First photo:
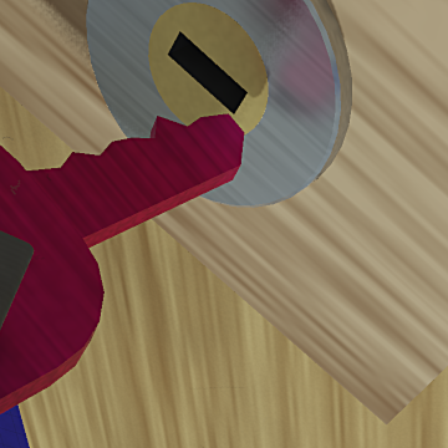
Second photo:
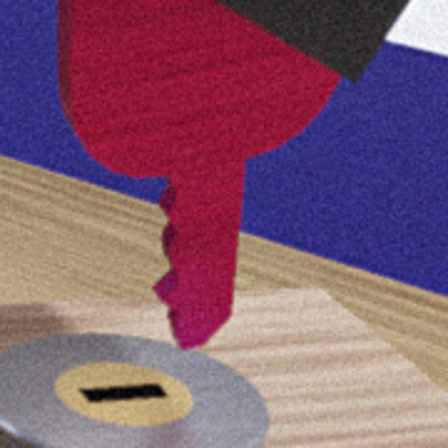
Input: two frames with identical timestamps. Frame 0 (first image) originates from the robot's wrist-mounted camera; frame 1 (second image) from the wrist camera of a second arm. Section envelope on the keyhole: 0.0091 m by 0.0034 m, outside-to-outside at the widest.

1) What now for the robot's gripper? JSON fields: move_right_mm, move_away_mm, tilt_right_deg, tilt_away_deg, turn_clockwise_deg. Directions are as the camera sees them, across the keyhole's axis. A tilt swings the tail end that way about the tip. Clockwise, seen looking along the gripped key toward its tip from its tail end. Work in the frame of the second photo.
{"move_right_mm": -5.7, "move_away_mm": -3.6, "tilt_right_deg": 5, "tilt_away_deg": 15, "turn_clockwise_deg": 0}
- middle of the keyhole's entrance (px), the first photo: (207, 73)
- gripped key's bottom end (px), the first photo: (232, 130)
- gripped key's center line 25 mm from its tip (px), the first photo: (10, 226)
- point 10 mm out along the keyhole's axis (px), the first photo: (149, 103)
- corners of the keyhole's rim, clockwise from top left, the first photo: (180, 30), (248, 92), (234, 114), (167, 54)
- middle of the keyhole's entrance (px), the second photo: (124, 393)
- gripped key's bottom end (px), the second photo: (188, 341)
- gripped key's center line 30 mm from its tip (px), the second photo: (204, 72)
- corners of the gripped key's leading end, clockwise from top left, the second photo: (172, 336), (194, 331), (204, 346), (181, 351)
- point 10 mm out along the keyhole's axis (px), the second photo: (136, 303)
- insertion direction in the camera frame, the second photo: [-0.10, 0.83, 0.55]
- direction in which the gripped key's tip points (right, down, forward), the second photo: [0.02, 0.68, 0.73]
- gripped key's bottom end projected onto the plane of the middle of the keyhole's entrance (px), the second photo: (181, 386)
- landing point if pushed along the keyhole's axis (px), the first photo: (259, 114)
